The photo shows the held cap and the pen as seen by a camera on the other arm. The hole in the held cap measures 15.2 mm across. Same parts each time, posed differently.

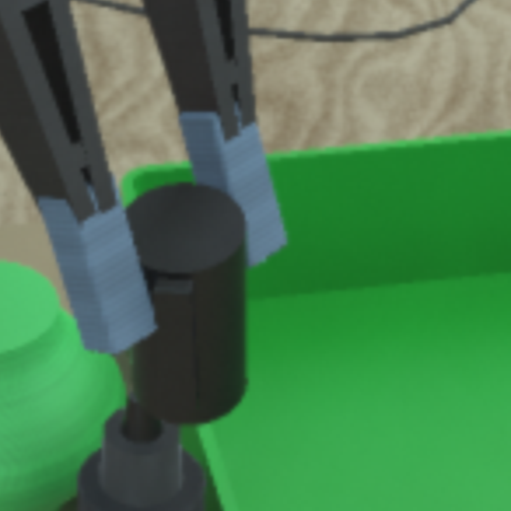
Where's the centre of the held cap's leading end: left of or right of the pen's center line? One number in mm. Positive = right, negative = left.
7.5
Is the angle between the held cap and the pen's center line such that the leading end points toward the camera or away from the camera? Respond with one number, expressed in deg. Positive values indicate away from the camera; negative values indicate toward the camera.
11
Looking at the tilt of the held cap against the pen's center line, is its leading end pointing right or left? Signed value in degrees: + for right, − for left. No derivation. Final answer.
3
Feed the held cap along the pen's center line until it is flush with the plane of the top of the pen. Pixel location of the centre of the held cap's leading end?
[188, 425]

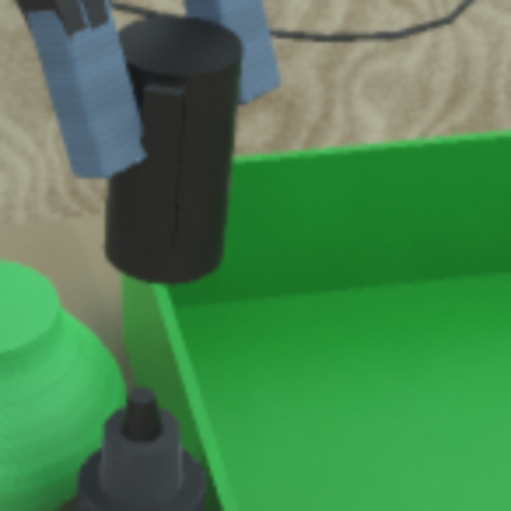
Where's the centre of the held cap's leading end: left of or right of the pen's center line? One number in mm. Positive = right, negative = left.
3.1
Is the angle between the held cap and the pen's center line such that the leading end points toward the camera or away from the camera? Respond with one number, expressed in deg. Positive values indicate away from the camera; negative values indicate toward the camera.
-1
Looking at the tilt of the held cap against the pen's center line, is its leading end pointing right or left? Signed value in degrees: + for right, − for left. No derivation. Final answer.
-2
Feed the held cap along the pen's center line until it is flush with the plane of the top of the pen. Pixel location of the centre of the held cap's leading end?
[161, 406]

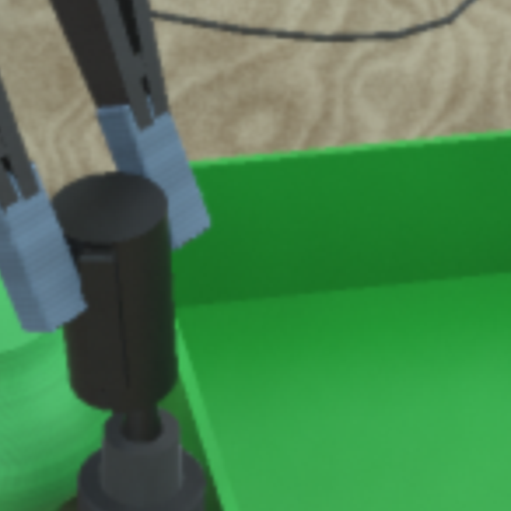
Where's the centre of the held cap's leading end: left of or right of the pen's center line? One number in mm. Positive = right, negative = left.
-2.9
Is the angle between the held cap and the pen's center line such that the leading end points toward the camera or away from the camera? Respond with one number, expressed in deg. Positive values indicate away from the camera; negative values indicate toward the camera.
3
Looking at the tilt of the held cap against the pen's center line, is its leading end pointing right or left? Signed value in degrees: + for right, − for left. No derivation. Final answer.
4
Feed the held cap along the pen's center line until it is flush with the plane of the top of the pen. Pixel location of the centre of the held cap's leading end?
[123, 390]

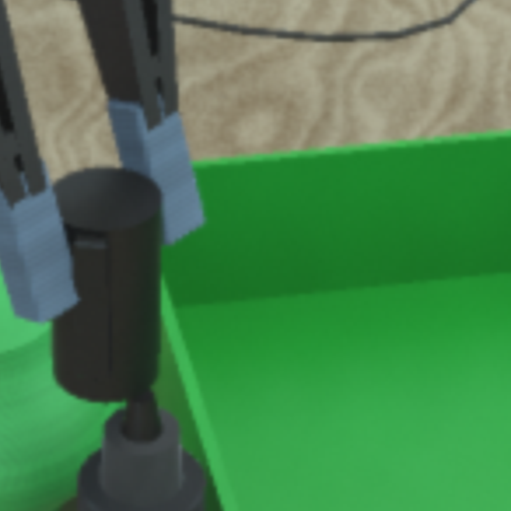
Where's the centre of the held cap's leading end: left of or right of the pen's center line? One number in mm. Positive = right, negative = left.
-5.8
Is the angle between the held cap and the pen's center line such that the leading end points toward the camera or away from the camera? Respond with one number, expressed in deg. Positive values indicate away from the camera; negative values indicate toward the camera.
0
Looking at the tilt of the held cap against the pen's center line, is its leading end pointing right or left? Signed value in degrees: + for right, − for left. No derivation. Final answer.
0
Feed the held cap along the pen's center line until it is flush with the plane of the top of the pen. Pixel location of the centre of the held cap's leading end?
[105, 370]

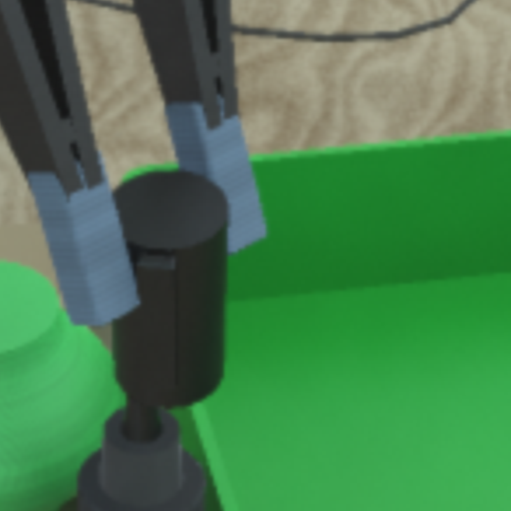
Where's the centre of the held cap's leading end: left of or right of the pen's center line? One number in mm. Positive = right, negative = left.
4.2
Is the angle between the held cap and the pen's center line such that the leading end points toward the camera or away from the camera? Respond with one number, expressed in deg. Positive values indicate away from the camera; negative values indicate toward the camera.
7
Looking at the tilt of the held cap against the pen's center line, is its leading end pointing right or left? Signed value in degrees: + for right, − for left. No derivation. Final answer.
1
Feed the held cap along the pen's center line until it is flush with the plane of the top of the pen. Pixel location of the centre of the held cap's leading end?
[168, 393]

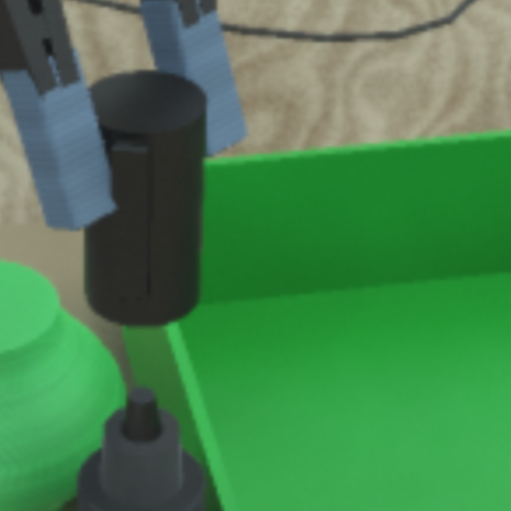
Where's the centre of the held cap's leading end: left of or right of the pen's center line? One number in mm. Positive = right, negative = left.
0.0
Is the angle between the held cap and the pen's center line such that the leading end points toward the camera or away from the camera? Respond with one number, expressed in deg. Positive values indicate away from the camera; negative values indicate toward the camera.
0
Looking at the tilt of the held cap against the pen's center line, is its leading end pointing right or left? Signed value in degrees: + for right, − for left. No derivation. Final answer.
0
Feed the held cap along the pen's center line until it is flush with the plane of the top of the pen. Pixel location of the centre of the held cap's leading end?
[141, 395]

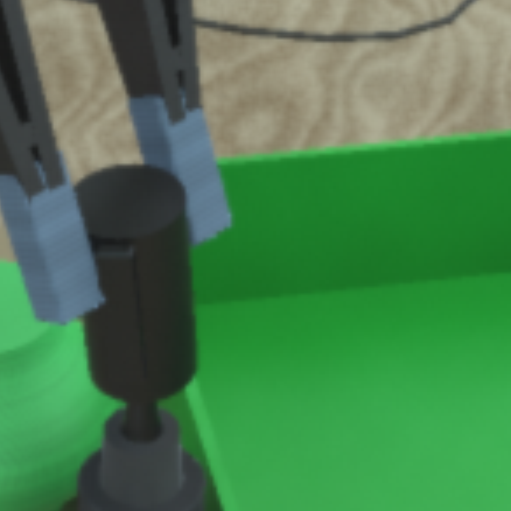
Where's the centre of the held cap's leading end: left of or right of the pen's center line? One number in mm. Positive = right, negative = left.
0.2
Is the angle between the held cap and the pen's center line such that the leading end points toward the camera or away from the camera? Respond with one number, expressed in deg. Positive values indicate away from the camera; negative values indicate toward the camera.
5
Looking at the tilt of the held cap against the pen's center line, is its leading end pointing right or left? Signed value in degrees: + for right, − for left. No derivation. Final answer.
5
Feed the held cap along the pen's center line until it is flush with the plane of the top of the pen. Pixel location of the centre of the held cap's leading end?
[143, 387]

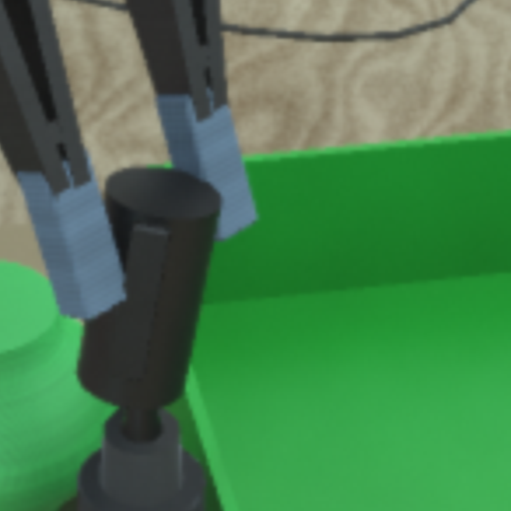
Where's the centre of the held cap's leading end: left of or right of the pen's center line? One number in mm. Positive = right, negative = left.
-1.9
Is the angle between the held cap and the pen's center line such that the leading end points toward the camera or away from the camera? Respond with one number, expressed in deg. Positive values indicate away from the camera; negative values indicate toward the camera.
-7
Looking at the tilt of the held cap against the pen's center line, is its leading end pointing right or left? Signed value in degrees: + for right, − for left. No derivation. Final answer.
-8
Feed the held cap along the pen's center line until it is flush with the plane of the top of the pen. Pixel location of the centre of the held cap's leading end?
[130, 394]
